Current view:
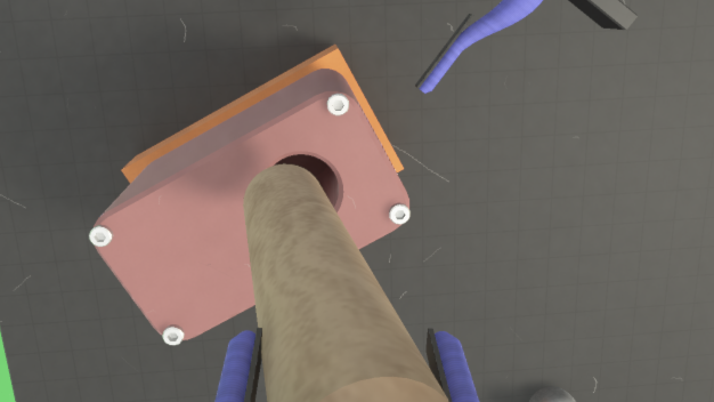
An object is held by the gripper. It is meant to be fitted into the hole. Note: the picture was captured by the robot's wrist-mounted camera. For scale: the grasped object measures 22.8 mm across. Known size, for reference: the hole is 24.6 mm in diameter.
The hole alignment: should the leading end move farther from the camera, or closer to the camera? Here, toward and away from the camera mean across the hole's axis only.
Farther
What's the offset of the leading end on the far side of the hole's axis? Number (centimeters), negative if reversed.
-0.38
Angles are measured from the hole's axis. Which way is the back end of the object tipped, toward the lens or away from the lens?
Toward the lens
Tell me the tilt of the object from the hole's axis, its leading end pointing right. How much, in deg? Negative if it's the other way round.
-8
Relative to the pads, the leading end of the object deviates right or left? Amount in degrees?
11° left
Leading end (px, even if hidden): (283, 200)
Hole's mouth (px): (301, 192)
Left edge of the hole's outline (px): (262, 190)
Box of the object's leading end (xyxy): [250, 169, 315, 231]
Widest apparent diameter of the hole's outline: 77 px
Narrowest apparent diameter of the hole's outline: 72 px
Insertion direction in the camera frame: [-0.06, -0.23, 0.97]
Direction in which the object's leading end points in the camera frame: [-0.21, -0.19, 0.96]
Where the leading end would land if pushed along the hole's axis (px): (285, 180)
